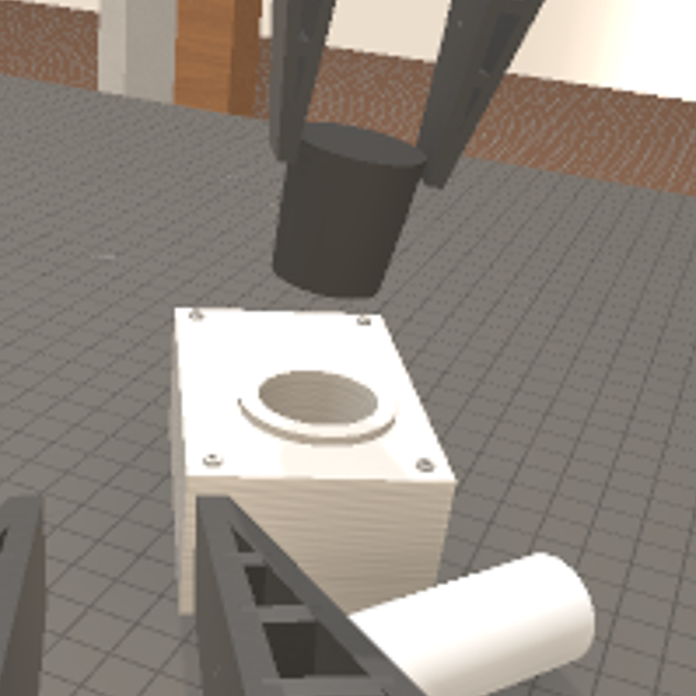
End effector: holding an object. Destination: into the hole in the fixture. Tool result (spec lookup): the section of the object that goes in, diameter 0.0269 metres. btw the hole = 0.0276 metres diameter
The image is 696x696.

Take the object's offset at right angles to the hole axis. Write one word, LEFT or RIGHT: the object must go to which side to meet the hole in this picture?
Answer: RIGHT
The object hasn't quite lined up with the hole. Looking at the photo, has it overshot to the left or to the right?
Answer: It has overshot to the left.
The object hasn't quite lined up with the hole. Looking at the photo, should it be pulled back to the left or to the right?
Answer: It should be pulled back to the right.
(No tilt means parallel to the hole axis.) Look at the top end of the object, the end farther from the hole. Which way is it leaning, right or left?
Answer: Right
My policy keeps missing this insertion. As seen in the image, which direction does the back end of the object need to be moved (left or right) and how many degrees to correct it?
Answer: Left, 7 degrees
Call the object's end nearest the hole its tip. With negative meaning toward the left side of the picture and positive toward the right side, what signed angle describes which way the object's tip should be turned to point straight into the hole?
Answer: +7°
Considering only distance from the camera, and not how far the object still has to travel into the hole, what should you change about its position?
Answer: Move it closer to the camera
